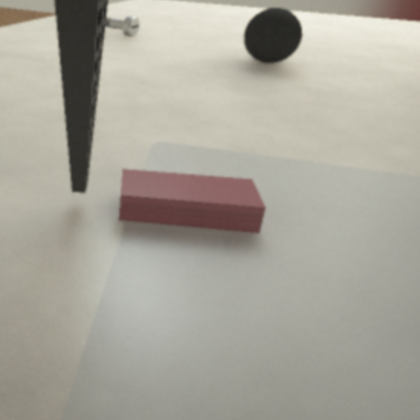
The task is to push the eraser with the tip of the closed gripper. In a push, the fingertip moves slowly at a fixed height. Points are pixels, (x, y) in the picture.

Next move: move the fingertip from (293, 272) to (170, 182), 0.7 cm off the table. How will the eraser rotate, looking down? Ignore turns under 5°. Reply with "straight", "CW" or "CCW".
CCW
